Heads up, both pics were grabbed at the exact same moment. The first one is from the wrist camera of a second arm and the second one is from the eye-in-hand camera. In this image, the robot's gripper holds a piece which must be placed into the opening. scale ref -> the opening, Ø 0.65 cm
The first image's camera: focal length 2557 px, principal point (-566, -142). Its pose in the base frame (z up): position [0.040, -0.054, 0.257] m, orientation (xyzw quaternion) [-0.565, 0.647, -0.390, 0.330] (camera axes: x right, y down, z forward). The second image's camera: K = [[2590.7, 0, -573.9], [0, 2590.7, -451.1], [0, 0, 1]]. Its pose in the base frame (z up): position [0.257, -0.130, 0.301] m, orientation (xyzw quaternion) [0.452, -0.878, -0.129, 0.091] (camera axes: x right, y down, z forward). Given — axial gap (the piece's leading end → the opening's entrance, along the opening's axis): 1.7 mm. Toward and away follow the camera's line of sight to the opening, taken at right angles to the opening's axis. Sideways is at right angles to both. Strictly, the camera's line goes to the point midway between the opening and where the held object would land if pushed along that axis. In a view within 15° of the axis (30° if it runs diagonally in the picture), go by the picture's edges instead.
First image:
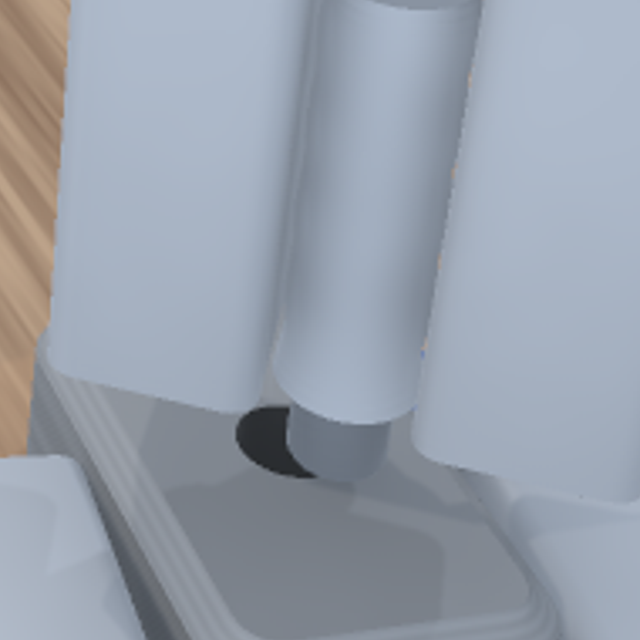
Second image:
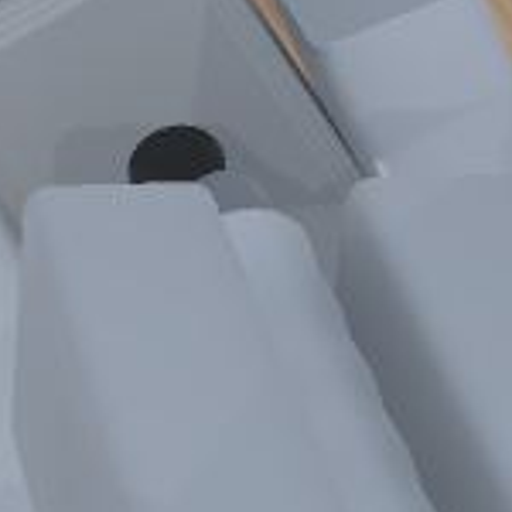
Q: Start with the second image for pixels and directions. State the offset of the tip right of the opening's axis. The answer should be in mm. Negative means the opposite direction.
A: 1.6

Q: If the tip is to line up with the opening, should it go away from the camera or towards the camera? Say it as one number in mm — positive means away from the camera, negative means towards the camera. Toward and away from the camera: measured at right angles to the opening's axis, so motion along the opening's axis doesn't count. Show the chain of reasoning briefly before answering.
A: The second image: tip at (222, 204), opening at (176, 167)
The first image: tip at (336, 448), opening at (290, 441)
Let g be the gap along the axis, d the offset away from the second image's camera, and s the offset to the right in the second image
s ≈ 1.6 mm
In the second image it looks 3.2 mm out along the axis: 0.58 g + 0.81 d - 0.01 s = 3.2
In the first image it looks 0.1 mm out along the axis: 0.77 g - 0.59 d + 0.24 s = 0.1
Solving: g = 1.7 mm, d = 2.7 mm
Answer: -2.7

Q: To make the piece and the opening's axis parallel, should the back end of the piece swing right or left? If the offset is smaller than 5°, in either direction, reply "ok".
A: ok

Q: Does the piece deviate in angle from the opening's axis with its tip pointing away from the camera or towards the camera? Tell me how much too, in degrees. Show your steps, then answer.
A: If it were straight, the piece would be seen about 37° from end-on
It's seen about 40° from end-on
Its back end leans 40 - 37 = 3° away from the camera, so its tip points towards the camera
Answer: Towards, 3°
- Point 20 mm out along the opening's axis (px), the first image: (332, 168)
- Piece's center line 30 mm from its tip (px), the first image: (397, 33)
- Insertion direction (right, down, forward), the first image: [0.04, 0.88, 0.47]
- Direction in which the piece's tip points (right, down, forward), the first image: [0.08, 0.85, 0.52]
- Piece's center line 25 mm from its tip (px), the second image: (341, 477)
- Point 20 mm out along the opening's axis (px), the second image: (267, 356)
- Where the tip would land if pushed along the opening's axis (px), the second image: (215, 189)
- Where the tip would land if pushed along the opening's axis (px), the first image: (332, 471)
